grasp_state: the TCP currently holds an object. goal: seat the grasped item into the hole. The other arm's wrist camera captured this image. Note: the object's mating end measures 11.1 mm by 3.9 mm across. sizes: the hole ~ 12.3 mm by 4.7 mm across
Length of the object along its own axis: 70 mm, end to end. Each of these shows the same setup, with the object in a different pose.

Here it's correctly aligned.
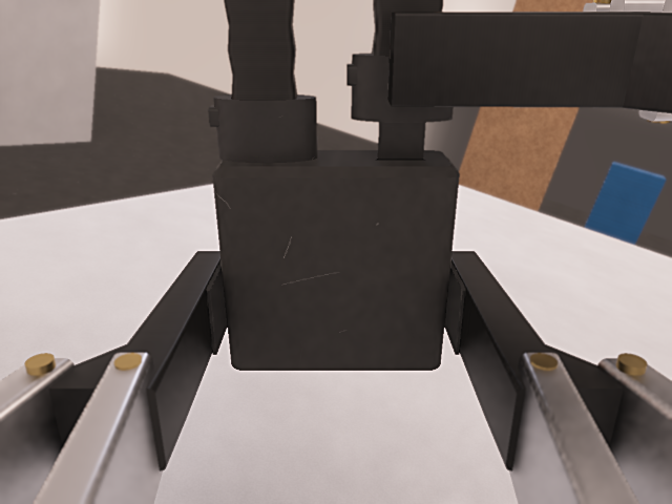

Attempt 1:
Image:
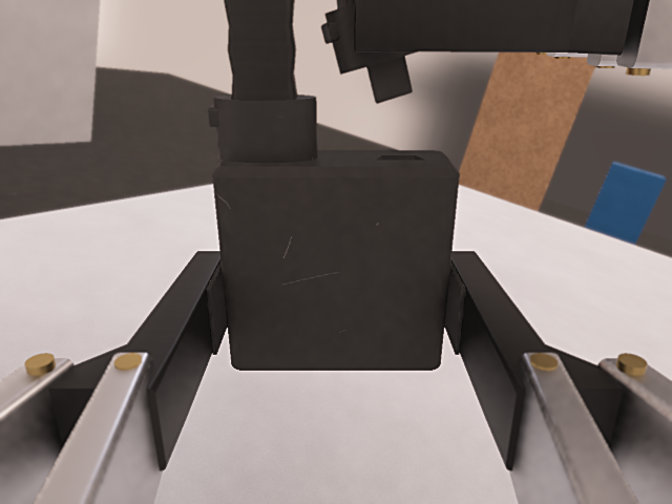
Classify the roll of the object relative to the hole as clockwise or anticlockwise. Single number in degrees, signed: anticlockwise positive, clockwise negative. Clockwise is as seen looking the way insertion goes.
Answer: +24
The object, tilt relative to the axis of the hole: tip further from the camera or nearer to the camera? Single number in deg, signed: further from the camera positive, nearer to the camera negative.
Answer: -4
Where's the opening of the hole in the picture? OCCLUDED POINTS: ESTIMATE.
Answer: (399, 157)

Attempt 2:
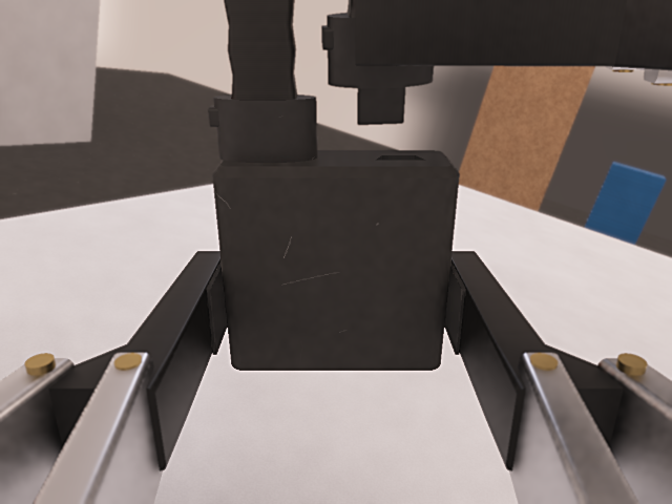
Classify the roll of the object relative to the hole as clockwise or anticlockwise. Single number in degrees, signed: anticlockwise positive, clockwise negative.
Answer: +4
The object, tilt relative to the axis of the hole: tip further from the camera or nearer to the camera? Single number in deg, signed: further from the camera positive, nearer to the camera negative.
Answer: +7
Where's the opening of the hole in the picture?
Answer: (399, 157)

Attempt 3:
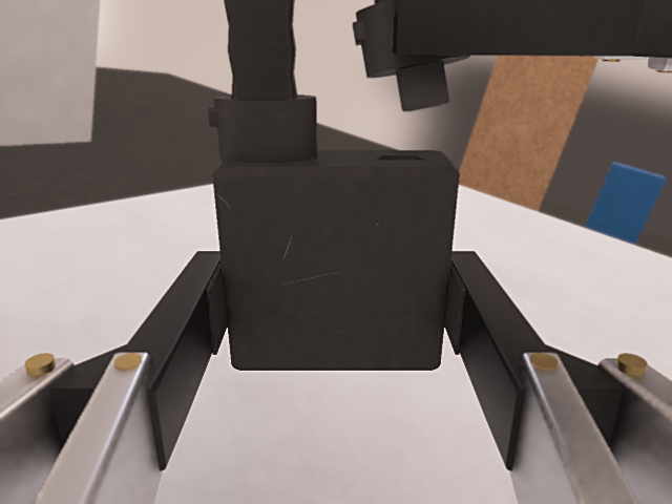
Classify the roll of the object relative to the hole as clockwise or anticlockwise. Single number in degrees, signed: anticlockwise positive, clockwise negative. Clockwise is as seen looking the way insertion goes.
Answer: +1
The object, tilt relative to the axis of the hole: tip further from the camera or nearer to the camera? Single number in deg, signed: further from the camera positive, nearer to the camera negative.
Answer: -15
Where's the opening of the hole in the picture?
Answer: (399, 157)

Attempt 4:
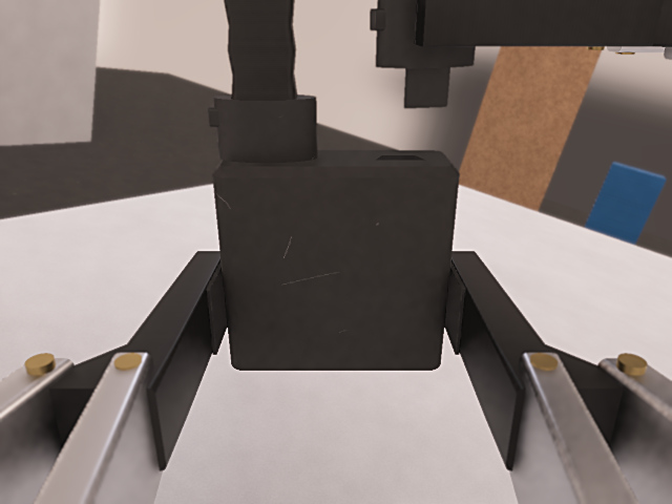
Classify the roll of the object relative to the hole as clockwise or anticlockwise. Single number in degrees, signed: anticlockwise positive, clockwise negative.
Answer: +13
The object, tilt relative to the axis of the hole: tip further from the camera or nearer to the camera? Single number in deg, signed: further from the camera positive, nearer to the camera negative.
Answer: 0
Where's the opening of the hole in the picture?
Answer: (399, 157)

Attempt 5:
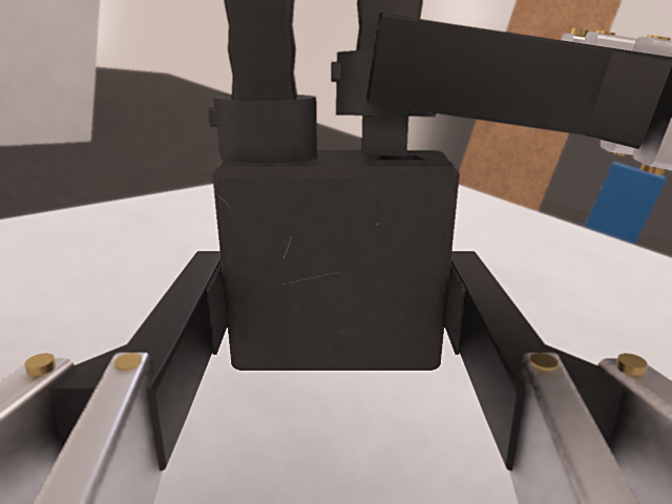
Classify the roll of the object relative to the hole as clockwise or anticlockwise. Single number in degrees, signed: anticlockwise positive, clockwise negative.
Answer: -4
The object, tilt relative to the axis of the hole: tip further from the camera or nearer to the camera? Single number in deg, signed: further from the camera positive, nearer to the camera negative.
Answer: -11
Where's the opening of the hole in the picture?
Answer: (399, 157)

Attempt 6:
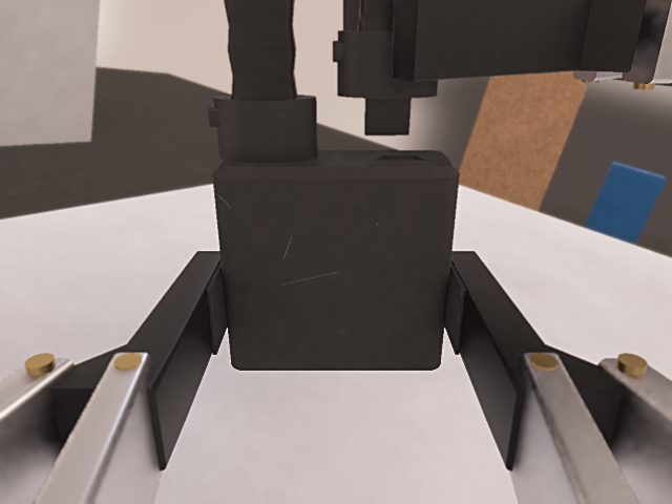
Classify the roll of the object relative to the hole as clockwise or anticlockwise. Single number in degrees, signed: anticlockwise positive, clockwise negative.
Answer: +2
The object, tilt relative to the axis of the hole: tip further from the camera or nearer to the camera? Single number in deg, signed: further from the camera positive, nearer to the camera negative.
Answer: 0
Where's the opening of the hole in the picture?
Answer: (399, 157)

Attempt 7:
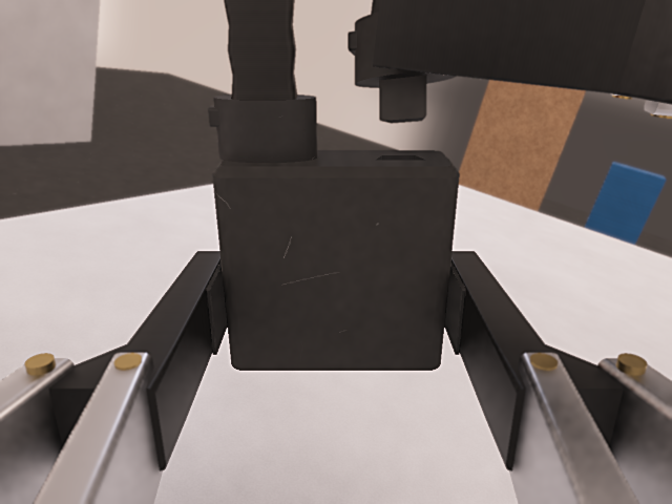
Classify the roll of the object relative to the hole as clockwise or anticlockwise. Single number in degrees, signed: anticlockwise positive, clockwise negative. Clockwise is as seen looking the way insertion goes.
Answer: -21
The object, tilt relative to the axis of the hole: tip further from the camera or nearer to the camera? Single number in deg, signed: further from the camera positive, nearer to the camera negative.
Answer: -23
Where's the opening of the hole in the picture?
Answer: (399, 157)
